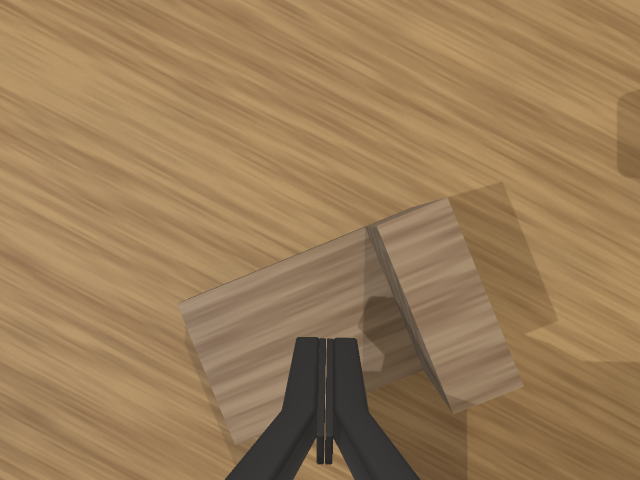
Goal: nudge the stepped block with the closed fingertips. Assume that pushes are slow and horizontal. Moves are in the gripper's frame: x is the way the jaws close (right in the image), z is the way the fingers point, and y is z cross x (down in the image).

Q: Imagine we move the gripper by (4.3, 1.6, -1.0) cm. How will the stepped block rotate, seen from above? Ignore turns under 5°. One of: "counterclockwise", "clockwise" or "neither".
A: counterclockwise

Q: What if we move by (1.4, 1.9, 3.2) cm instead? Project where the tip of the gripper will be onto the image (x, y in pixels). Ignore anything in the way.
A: (366, 321)

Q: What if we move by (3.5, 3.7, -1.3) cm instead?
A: (438, 470)
